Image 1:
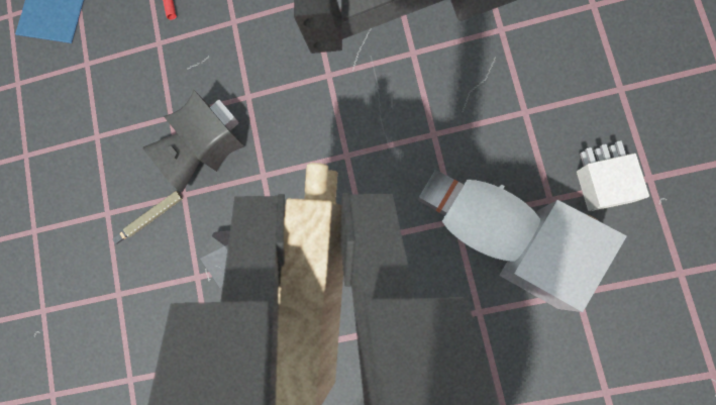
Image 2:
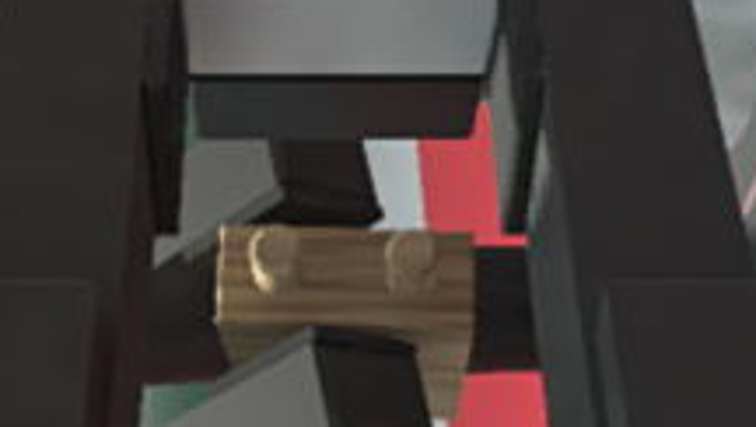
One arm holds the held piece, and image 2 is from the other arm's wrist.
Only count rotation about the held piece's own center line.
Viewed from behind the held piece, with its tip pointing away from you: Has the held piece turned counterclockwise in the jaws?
yes

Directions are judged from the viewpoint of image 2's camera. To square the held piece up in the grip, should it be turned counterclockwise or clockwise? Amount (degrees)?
counterclockwise, 14°

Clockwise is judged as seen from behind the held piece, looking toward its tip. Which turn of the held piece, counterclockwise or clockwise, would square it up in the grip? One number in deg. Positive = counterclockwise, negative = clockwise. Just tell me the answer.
-14
